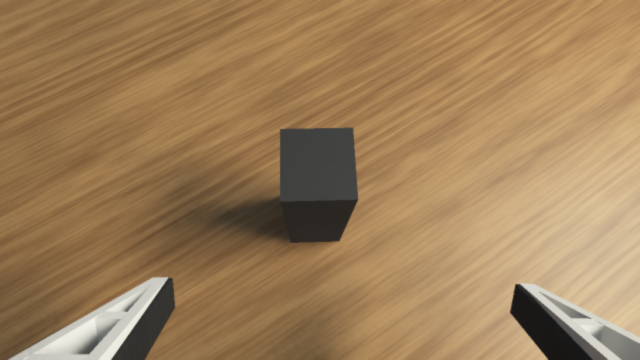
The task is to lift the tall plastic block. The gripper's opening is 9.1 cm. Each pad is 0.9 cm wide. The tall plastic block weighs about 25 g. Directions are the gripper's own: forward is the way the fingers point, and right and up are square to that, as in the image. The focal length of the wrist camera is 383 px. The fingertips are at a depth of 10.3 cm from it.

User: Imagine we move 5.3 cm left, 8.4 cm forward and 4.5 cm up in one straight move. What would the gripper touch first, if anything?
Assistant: The tall plastic block

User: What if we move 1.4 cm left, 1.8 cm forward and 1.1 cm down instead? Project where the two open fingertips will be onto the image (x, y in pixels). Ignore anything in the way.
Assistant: [153, 290] and [436, 295]

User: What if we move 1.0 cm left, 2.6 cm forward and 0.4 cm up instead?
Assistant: [171, 237] and [446, 242]
